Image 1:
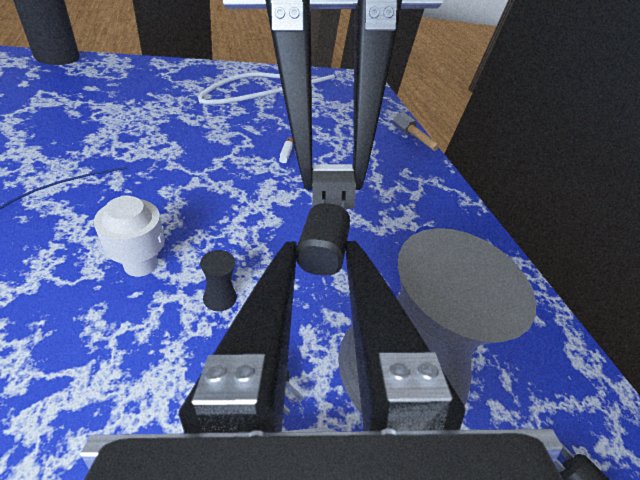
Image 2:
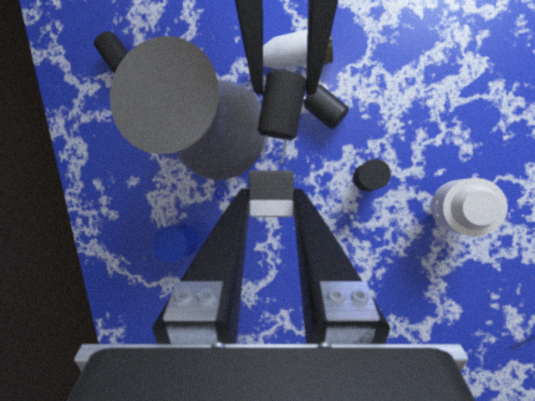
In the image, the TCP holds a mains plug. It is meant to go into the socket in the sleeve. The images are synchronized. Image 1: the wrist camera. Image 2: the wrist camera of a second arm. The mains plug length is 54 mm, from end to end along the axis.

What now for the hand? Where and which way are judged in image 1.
Tilt the mains plug's tail end 10.4° right and 2.1° toward the camera, pivoting on its leading end. Shift the mains plug 0.5 mm right and 2.7 mm toward the camera. Then guide it straight in.
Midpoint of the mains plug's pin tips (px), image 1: (333, 204)
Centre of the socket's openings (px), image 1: (333, 196)
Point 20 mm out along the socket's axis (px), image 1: (334, 212)
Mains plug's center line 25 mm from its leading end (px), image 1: (327, 228)
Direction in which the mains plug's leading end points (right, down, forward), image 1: [0.17, -0.62, 0.77]
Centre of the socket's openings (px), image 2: (271, 171)
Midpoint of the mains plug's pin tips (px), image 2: (271, 162)
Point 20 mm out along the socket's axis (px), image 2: (271, 139)
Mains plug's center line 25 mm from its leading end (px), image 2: (278, 122)
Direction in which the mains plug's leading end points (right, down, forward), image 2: [-0.18, 0.98, 0.13]
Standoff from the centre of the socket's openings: 5.8 mm
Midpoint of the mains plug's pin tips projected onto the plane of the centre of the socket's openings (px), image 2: (271, 171)
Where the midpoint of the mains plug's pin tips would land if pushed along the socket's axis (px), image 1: (333, 199)

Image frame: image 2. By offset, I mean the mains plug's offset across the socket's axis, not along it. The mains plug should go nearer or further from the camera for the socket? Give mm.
Nearer, 2.8 mm.

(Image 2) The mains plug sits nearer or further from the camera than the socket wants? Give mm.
Further, 2.8 mm.
